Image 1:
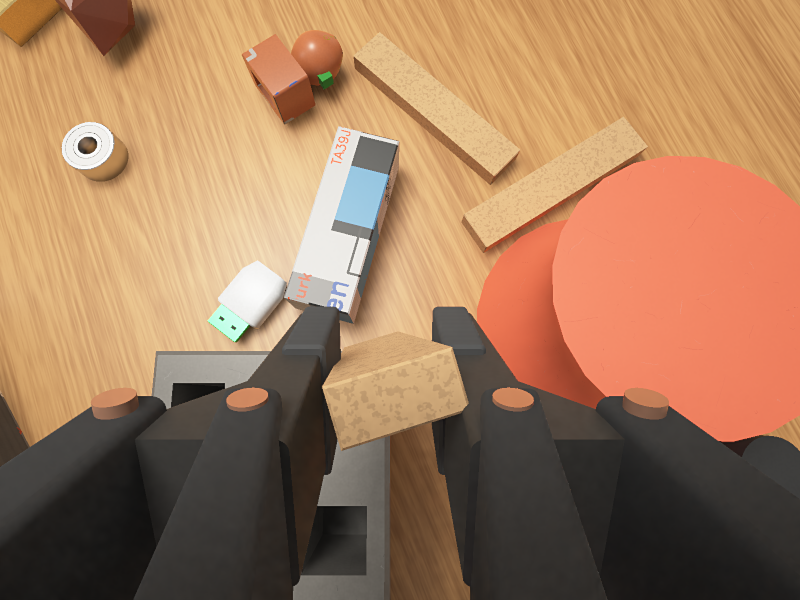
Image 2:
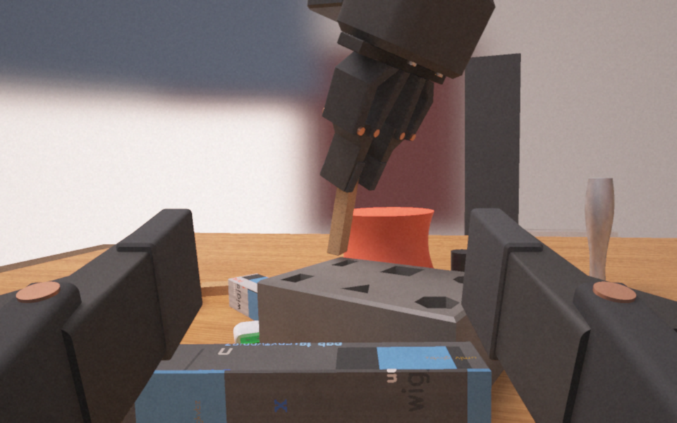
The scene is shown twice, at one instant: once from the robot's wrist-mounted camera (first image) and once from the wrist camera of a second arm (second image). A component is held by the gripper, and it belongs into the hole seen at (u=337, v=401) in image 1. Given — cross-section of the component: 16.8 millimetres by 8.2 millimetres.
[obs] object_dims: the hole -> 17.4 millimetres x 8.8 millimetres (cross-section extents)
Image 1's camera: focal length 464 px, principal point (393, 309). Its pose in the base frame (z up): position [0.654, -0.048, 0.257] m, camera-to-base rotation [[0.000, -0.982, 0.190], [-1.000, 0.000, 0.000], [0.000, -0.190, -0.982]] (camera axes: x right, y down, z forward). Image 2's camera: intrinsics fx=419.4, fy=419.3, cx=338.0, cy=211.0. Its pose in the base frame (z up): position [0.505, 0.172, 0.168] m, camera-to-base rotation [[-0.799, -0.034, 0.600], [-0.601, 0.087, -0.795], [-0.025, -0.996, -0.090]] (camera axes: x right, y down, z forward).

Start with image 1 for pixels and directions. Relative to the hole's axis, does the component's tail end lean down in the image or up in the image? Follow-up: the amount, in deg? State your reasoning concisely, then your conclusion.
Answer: Leading end at (375, 352)
50 mm back along its center line: (383, 369)
If it were straight, that would be at (365, 326)
The difference has a component of 42.8 px down in the image
At about 5.1 px/mm, that's 42.8 / 5.1 = 8.4 mm
Its tail end leans asin(8.4 / 50) = 10° that way, so its leading end points up in the image
=> 10° down

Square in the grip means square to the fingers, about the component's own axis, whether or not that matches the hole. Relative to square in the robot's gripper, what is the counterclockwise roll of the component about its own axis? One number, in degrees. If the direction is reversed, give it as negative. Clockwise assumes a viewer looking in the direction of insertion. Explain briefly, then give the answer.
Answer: Across its leading end, its midline runs from (348, 360) to (401, 344)
Square in the fingers, that would run from (347, 352) to (402, 352)
So it's rolled about 17° counterclockwise
=> 17

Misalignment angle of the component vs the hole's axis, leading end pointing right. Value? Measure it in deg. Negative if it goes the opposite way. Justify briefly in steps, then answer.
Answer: Leading end at (375, 352)
50 mm back along its center line: (383, 369)
If it were straight, that would be at (365, 326)
The difference has a component of 18.6 px right
At about 5.12 px/mm, that's 18.6 / 5.12 = 3.6 mm
Its tail end leans asin(3.6 / 50) = 4° that way, so its leading end points left
=> -4

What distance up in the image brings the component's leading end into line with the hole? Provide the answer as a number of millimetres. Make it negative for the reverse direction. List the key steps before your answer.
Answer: Leading end at (375, 352), hole at (337, 401)
Gap along the axis ≈ 3.3 mm
Pushed straight in, it lands at (375, 353)
Its miss has a component of 47.9 px up in the image
Scale that way ≈ 3.3 px/mm
Offset = 47.9 / 3.3 = 14.5 mm
=> -14.5

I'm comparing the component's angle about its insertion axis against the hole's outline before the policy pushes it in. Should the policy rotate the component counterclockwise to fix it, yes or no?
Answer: No.

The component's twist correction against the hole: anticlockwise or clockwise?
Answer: The twist correction is clockwise.
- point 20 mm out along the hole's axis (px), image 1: (328, 401)
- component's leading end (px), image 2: (337, 252)
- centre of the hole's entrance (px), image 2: (345, 263)
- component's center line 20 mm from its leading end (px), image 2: (341, 222)
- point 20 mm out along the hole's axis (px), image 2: (344, 230)
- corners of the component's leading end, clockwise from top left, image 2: (326, 253), (335, 249), (347, 251), (338, 256)
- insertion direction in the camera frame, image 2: [0.02, 1.00, 0.09]
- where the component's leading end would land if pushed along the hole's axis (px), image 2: (337, 257)
